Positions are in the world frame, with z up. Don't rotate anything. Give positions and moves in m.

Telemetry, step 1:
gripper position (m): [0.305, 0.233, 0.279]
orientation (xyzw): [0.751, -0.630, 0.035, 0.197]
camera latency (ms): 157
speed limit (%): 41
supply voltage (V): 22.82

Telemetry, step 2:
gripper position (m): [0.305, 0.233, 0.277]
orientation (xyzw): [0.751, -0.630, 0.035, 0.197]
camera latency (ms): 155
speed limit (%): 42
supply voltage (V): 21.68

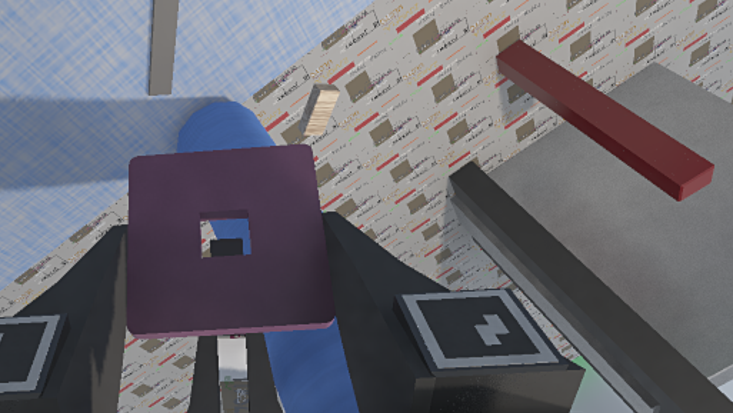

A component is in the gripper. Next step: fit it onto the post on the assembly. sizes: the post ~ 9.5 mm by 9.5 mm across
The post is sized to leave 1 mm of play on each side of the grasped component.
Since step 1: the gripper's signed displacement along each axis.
[0.000, 0.000, -0.002]
